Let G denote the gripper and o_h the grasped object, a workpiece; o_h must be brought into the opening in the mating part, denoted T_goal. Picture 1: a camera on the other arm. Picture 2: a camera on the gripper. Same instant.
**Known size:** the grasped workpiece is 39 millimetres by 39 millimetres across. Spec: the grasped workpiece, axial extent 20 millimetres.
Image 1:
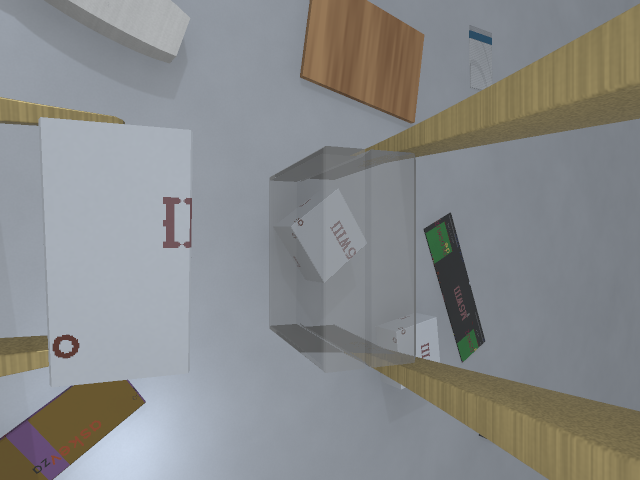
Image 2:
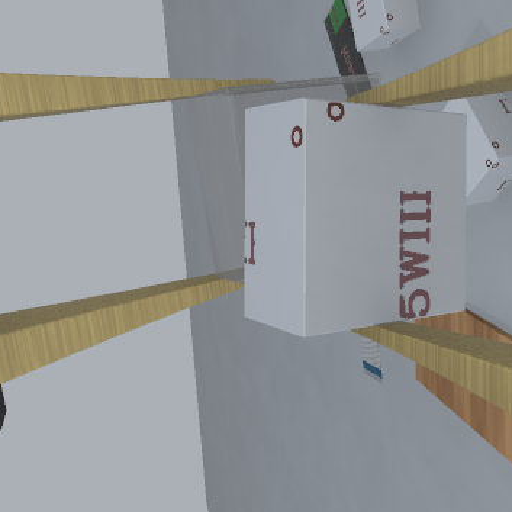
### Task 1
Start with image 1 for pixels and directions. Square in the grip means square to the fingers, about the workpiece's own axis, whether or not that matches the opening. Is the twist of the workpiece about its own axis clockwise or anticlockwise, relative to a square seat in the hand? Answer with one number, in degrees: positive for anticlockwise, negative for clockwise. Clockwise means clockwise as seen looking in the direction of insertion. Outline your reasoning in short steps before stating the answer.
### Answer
Across its leading end, its midline runs from (183, 330) to (185, 136)
Square in the fingers, that would run from (183, 330) to (185, 136)
So it's rolled about 0°
Final answer: 0

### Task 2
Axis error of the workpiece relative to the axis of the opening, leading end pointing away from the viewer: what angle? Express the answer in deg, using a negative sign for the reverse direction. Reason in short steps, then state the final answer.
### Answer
Leading end at (184, 236)
20 mm back along its center line: (69, 236)
If it were straight, that would be at (69, 236)
The difference has a component of 0.0 px toward the viewer
At about 1.04 px/mm, that's 0.0 / 1.04 = 0.0 mm
Its rear end leans asin(0.0 / 20) = 0° that way
Final answer: 0

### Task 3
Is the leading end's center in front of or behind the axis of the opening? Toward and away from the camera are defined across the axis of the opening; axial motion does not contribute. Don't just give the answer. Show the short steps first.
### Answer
Image 1: leading end at (184, 236), opening at (291, 255)
Image 2: leading end at (327, 210), opening at (323, 173)
Let g be the gap along the axis, d the offset away from image 1's camera, and s the offset downward in image 1
s ≈ -4.4 mm
In image 1 it looks 21.2 mm out along the axis: 0.96 g + 0.29 d + 0.01 s = 21.2
In image 2 it looks 0.6 mm out along the axis: 0.59 g + 0.8 d - 0.13 s = 0.6
Solving: g = 28.5 mm, d = -21.0 mm
Final answer: In front

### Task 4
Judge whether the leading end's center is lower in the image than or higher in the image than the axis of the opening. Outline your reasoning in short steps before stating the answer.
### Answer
Leading end at (184, 236), opening at (291, 255)
Gap along the axis ≈ 28.5 mm
Pushed straight in, it lands at (318, 237)
Its miss has a component of 18.2 px toward the top of the picture
Scale that way ≈ 4.09 px/mm
Offset = 18.2 / 4.09 = 4.4 mm
Final answer: Higher

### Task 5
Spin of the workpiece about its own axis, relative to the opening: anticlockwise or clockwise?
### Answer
Clockwise
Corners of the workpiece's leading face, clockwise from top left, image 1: (180, 140), (193, 130), (189, 373), (178, 301)
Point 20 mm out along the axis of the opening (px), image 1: (214, 256)
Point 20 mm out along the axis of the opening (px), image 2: (373, 172)
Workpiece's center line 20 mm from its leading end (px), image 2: (393, 215)
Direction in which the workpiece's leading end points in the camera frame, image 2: [-0.58, -0.02, 0.82]
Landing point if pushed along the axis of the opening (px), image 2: (257, 206)

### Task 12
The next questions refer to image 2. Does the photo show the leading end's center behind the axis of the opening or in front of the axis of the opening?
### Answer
In front

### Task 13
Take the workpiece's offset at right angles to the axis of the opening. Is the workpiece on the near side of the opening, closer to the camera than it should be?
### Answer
Yes
